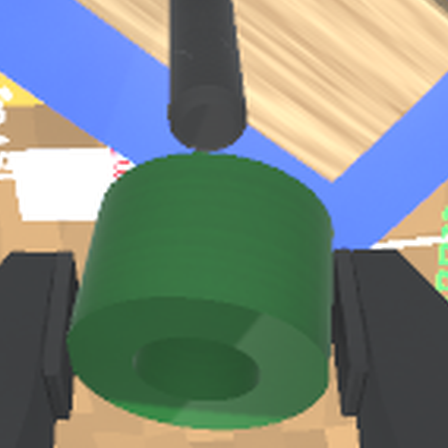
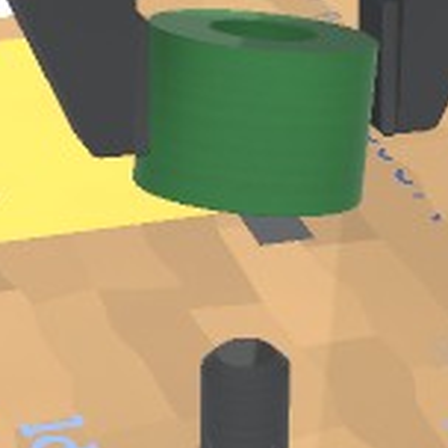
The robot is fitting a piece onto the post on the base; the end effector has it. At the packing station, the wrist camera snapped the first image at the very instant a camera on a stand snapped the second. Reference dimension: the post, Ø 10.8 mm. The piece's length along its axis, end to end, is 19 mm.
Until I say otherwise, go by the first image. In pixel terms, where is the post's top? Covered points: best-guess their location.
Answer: (208, 126)
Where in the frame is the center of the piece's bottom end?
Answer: (215, 230)
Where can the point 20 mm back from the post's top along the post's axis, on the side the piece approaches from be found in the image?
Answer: (214, 218)
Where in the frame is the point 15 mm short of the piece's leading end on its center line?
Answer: (200, 338)
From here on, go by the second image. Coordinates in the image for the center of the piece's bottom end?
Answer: (247, 190)
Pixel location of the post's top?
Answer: (246, 352)
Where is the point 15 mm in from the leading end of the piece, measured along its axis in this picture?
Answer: (260, 64)
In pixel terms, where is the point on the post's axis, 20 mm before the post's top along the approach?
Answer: (249, 201)
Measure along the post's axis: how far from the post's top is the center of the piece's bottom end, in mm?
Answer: 21 mm
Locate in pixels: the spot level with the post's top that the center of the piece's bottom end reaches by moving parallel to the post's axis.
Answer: (243, 348)
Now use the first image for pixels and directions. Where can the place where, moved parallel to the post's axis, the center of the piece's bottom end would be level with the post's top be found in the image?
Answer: (209, 132)
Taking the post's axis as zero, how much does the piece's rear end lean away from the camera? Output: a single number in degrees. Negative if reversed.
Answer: 12
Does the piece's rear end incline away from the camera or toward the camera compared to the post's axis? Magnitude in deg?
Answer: away, 12 degrees
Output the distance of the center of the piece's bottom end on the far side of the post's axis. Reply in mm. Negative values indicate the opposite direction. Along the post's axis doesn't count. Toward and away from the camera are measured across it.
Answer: 1
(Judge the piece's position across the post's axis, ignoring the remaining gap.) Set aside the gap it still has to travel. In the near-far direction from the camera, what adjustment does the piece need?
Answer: Move it nearer the camera.
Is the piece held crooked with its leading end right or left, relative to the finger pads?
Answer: right
